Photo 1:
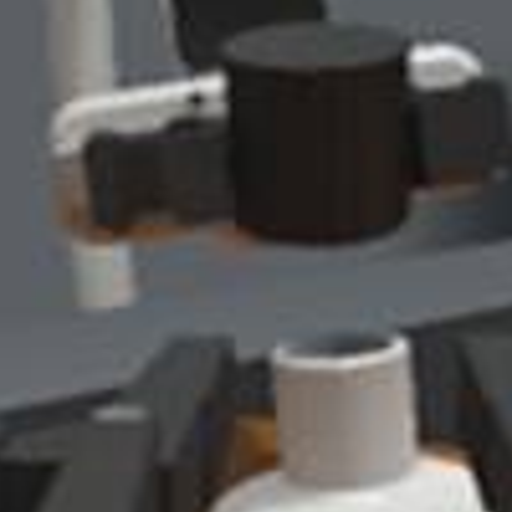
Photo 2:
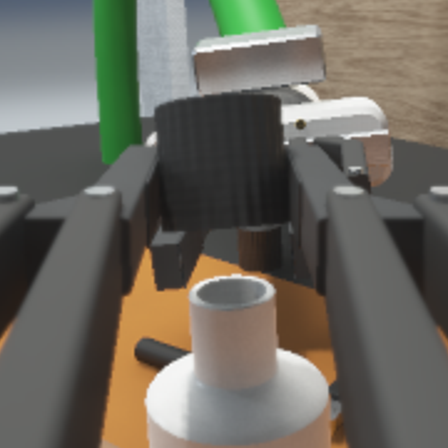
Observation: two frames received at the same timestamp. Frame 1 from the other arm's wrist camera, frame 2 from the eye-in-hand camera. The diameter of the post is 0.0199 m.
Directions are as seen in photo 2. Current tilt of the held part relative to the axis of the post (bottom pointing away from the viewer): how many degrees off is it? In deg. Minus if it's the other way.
-16
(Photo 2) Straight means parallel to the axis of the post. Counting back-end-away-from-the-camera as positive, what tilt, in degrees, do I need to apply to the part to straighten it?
-16 degrees
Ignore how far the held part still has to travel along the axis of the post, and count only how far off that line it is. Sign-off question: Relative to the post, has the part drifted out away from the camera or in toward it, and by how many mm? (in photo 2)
In toward the camera, 11 mm
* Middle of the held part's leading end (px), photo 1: x=321, y=212
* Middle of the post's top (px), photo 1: x=339, y=347
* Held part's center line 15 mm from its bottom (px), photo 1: x=318, y=117
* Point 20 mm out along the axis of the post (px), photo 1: x=327, y=209
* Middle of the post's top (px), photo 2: x=231, y=290
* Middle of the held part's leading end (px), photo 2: x=227, y=227
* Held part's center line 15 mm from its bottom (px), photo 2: x=221, y=156
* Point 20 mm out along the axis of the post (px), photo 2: x=226, y=206
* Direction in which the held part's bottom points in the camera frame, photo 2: [0.08, 0.99, -0.13]
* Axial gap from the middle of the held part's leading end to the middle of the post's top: 18 mm
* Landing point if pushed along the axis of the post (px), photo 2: x=231, y=310
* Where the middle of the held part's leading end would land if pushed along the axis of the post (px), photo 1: x=331, y=332
